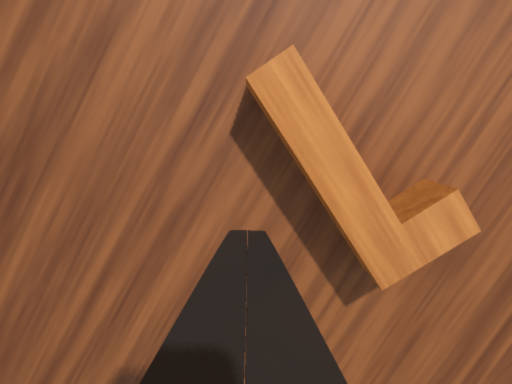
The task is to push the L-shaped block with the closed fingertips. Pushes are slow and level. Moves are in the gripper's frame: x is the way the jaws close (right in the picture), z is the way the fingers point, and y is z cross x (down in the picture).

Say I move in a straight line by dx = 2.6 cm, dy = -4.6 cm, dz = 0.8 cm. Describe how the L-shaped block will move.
It slides, and turns clockwise by about 25° (seen from above).

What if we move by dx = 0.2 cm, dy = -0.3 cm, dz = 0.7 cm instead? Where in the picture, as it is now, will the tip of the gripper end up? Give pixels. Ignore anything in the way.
(252, 220)

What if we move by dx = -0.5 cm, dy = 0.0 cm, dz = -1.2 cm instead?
(232, 248)

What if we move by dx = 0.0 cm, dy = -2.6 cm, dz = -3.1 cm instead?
(247, 206)

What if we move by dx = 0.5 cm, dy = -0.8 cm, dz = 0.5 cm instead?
(259, 212)

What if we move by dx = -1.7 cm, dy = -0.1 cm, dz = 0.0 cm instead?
(207, 230)
